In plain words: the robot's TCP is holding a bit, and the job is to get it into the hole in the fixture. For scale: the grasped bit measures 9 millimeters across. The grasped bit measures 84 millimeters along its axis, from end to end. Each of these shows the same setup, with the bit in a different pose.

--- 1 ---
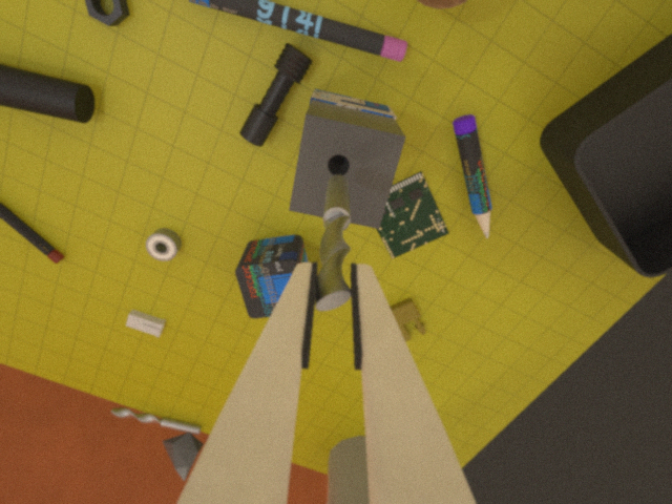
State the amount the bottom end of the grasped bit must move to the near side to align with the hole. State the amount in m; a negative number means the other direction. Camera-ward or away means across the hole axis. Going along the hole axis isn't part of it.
0.000
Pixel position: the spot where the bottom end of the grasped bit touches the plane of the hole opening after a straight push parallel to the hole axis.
[338, 166]
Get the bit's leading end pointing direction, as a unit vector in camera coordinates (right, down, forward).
[0.02, -0.46, 0.89]

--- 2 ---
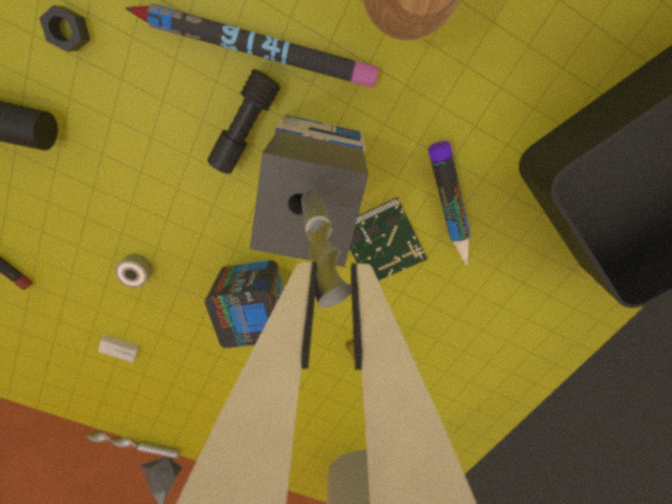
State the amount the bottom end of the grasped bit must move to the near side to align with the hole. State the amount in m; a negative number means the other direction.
-0.008
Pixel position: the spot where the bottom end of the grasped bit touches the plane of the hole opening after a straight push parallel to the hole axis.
[313, 190]
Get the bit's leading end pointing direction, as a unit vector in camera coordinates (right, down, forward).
[-0.12, -0.38, 0.92]

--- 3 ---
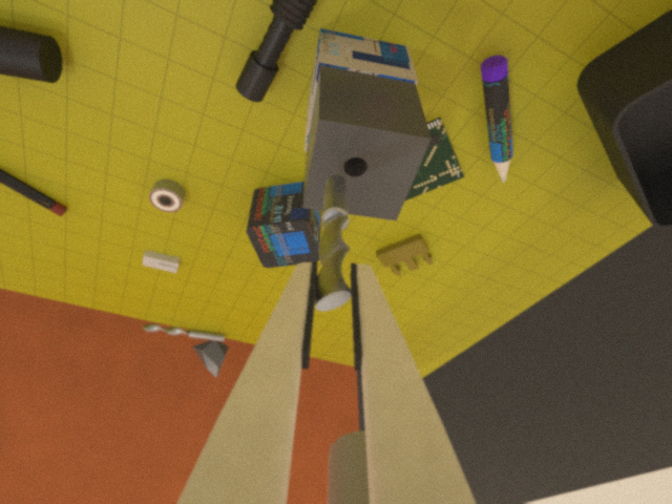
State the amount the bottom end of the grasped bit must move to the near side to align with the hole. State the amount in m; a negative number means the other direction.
-0.001
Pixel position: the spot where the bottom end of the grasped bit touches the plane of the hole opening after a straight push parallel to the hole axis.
[335, 167]
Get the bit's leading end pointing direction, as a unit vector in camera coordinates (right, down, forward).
[0.01, -0.46, 0.89]

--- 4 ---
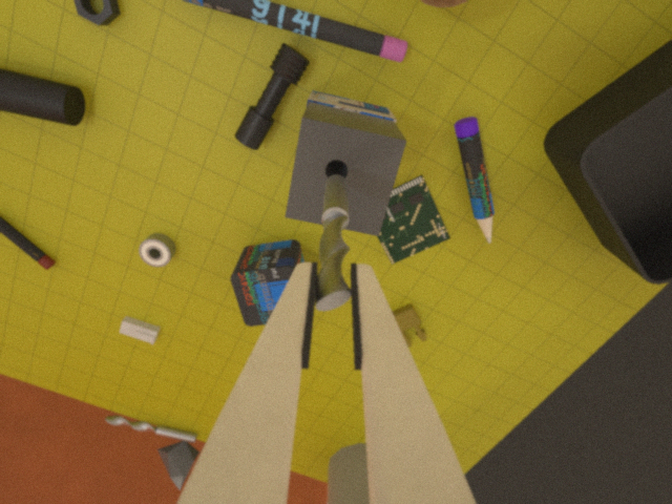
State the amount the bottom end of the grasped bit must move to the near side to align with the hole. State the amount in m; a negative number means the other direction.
0.000
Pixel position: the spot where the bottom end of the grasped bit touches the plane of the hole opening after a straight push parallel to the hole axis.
[336, 171]
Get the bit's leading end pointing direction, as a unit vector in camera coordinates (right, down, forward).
[0.01, -0.46, 0.89]
